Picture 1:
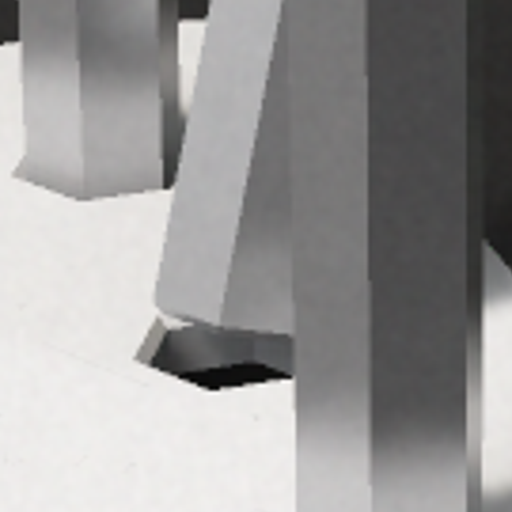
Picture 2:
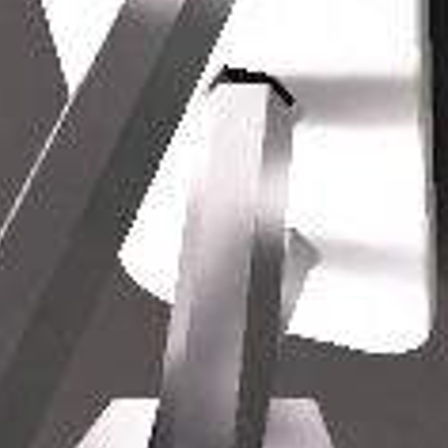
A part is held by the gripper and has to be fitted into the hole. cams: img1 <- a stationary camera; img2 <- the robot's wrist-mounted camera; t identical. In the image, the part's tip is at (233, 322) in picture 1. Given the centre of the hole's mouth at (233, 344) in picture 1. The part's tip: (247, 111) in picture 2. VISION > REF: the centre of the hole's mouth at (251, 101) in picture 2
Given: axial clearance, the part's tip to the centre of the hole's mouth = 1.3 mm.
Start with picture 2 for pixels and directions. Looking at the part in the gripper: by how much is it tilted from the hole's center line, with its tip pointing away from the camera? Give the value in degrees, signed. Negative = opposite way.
15

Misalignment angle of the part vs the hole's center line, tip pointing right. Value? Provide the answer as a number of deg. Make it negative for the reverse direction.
-11

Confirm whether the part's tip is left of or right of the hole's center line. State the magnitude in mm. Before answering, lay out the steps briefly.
Tip at (247, 111), hole at (251, 101)
Gap along the axis ≈ 1.3 mm
Pushed straight in, it lands at (251, 101)
Its miss has a component of 0.1 px right
Scale that way ≈ 10.43 px/mm
Offset = 0.1 / 10.43 = 0.0 mm
=> 0.0 mm
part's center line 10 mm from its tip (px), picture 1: (270, 136)
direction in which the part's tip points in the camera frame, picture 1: [-0.19, 0.97, 0.17]
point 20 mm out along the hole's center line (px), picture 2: (179, 267)
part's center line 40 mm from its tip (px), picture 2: (211, 442)
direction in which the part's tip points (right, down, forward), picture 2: [0.00, -0.71, 0.70]
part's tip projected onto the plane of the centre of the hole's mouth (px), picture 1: (234, 344)

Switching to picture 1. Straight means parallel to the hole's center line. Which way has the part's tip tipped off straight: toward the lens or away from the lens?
Toward the lens, by 14°.

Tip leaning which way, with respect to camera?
Toward the camera.
